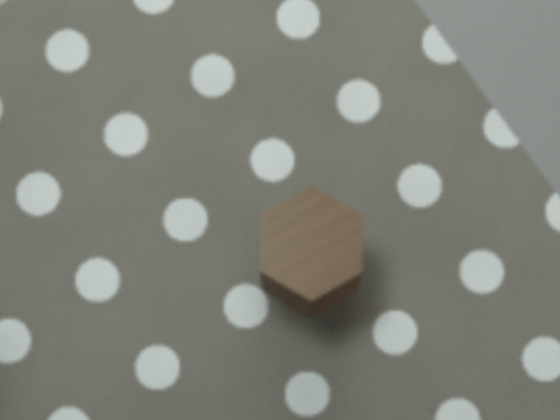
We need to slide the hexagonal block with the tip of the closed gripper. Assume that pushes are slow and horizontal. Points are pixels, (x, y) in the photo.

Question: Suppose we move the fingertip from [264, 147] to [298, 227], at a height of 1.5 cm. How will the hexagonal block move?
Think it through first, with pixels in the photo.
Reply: In the photo, it goes mostly down.
The center of mass is at [310, 253].
The push's line passes through the center of mass.
Pushing down, through the center of mass, slides it with almost no turn.
Answer: It slides along with almost no turn.
